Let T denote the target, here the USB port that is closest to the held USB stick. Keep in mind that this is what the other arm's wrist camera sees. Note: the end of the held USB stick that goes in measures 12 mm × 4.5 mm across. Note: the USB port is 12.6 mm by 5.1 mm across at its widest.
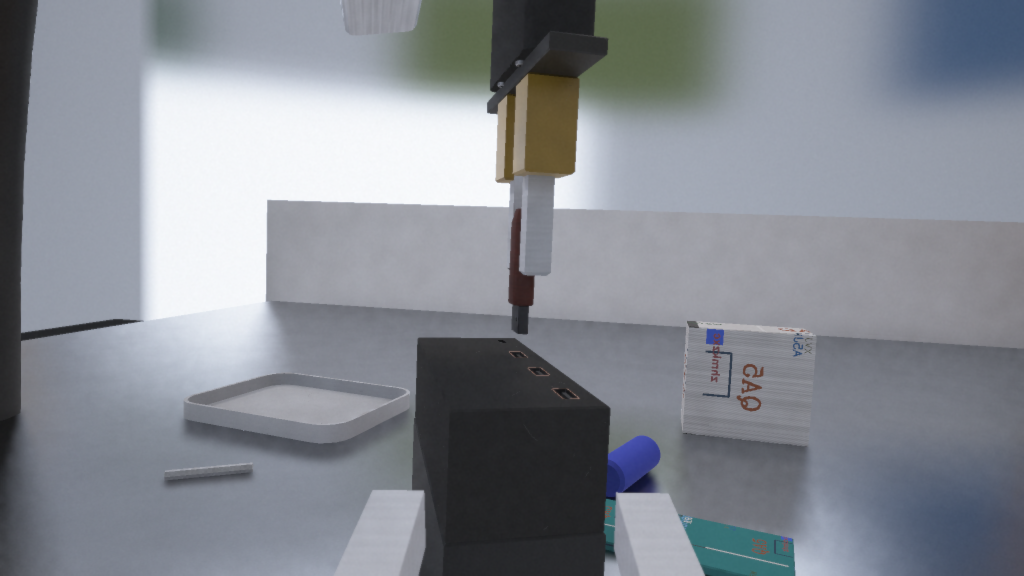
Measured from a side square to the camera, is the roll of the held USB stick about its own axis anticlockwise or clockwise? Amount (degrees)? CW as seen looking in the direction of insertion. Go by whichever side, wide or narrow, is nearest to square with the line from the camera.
Anticlockwise, 14°

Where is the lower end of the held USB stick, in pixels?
(519, 332)

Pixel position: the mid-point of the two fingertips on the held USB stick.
(527, 273)

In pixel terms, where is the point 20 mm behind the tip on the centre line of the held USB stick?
(521, 285)

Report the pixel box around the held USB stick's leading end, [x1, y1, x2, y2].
[511, 329, 528, 334]

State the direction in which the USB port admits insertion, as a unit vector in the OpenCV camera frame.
[-0.04, 1.00, 0.07]

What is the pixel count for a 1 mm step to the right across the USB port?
2.3

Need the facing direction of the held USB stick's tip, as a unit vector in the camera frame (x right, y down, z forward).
[-0.04, 1.00, 0.07]

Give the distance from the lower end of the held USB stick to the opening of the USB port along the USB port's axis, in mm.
9.8 mm

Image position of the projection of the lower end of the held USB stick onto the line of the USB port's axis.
(519, 332)

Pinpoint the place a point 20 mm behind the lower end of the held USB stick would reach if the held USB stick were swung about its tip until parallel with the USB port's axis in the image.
(521, 285)
